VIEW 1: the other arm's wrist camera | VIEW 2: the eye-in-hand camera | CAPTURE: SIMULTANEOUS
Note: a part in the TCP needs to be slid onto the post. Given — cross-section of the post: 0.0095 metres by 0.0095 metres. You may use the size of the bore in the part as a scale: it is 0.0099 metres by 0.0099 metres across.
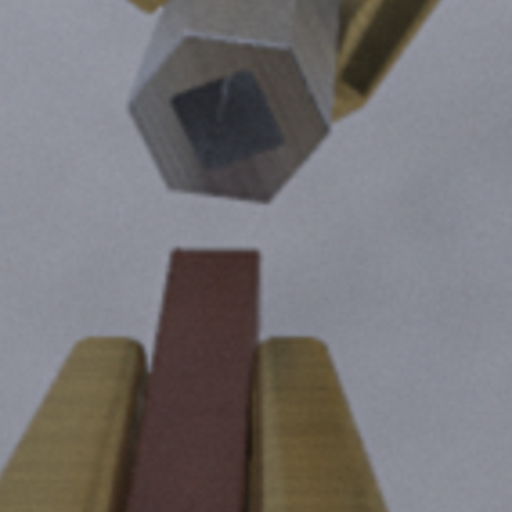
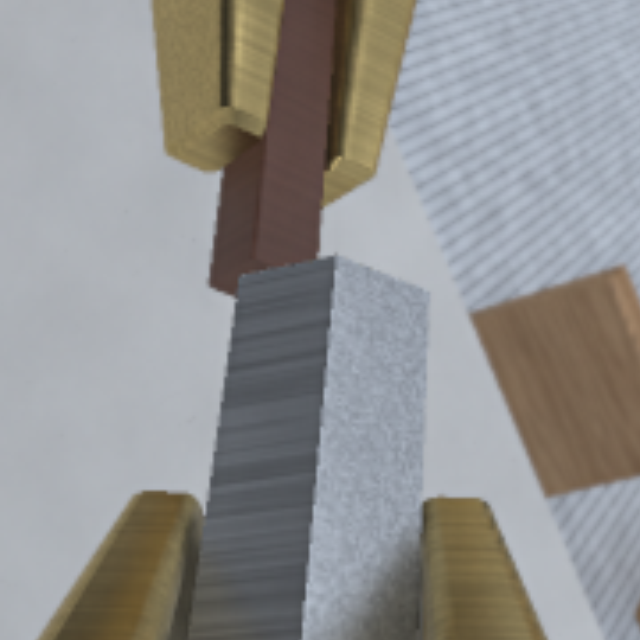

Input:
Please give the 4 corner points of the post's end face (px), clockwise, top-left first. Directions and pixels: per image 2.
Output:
(205, 286), (252, 257), (319, 285), (270, 312)
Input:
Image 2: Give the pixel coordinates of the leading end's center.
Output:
(332, 308)
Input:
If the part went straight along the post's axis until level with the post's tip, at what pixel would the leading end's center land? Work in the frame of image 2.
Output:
(337, 236)
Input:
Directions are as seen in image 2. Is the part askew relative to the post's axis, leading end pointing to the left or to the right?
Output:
right
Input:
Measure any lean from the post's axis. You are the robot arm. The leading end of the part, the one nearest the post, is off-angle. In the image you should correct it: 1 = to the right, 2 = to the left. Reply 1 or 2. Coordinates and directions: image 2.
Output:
2
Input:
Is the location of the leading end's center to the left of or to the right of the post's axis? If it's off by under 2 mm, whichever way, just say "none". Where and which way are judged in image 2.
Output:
right
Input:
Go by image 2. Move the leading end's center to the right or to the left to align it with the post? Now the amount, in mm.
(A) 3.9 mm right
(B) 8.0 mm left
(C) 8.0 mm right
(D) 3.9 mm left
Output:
B
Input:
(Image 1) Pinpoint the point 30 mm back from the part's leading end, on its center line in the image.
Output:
(251, 11)
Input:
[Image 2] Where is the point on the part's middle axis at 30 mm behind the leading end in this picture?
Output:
(306, 603)
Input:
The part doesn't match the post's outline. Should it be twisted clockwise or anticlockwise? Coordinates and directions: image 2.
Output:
anticlockwise
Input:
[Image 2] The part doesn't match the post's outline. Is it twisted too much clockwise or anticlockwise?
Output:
clockwise
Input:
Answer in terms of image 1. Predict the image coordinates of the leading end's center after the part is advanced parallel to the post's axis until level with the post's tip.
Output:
(222, 159)
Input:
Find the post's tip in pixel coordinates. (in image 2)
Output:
(262, 285)
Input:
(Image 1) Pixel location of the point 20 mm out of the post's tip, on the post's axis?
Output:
(227, 192)
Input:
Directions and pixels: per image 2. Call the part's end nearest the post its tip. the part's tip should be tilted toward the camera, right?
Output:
yes
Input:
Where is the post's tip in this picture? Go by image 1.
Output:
(215, 288)
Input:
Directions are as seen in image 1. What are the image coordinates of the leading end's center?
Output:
(227, 120)
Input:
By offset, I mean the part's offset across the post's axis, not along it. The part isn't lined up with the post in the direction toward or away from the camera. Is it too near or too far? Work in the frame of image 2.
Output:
Too near
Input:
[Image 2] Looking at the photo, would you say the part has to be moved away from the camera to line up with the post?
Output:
Yes
